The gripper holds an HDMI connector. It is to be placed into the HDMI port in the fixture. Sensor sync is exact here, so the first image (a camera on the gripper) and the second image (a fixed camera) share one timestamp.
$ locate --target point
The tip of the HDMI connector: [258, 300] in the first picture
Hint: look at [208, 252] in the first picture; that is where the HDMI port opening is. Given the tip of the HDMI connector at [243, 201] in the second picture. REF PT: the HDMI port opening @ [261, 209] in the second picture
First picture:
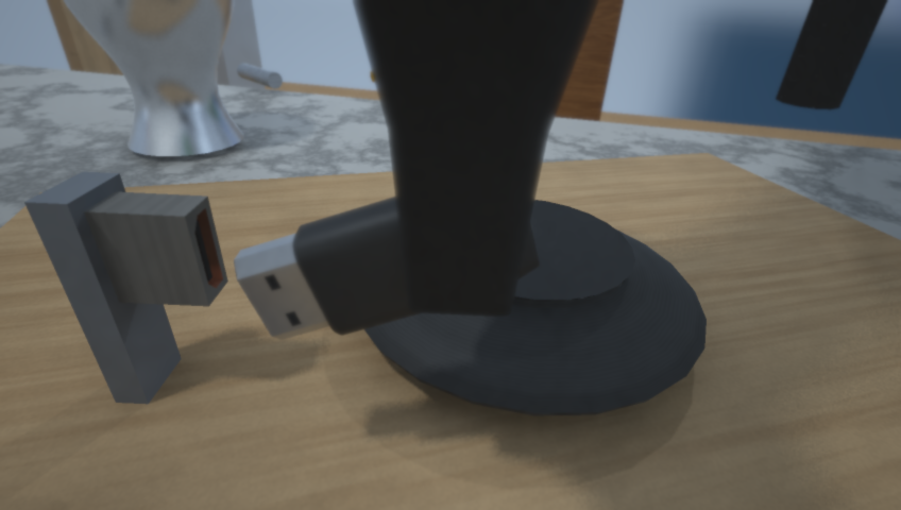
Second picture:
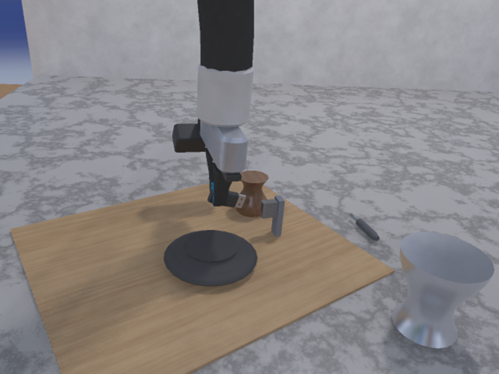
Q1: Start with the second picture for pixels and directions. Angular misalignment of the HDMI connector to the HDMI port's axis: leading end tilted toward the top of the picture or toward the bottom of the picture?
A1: down

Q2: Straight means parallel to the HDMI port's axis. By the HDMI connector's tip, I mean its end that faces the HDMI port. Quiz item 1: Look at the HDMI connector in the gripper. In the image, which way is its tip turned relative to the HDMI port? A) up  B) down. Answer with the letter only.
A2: B

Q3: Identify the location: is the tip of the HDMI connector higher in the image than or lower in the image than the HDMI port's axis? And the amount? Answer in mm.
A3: higher, 10 mm

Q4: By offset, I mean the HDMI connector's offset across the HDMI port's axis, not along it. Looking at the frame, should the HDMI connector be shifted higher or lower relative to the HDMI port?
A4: Lower

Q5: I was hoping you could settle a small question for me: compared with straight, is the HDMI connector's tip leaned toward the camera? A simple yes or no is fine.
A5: No

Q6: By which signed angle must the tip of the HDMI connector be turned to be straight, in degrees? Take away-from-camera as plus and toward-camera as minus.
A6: -15°

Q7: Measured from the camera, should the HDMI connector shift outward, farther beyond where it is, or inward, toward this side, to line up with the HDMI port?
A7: Inward
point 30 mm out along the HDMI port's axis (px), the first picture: [384, 260]
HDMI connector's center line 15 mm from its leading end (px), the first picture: [360, 270]
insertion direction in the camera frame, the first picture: [-1.00, -0.05, 0.00]
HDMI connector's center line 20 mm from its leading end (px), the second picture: [226, 198]
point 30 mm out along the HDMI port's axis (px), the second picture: [233, 212]
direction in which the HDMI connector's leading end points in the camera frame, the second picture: [0.84, 0.17, 0.51]
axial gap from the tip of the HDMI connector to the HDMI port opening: 15 mm
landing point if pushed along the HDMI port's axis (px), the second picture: [256, 200]
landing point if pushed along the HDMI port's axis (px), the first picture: [151, 295]

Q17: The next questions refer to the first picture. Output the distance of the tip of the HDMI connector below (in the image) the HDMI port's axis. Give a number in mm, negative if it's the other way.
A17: 7

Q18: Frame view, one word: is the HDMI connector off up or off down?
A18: down
